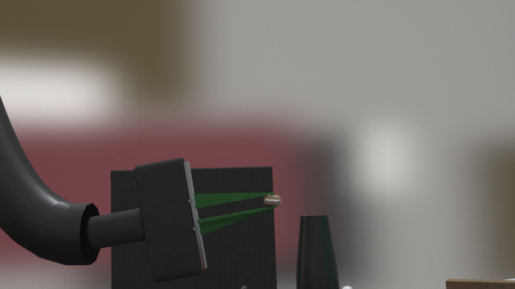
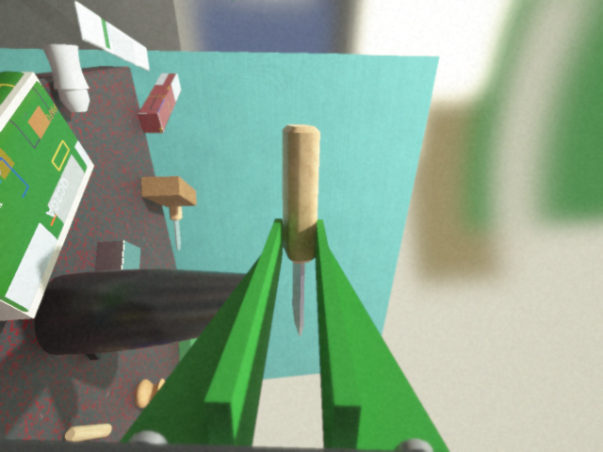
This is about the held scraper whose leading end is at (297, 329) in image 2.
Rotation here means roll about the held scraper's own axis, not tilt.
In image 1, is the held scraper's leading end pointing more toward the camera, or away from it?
Toward
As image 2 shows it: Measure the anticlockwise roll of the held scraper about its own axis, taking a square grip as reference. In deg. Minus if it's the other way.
+14
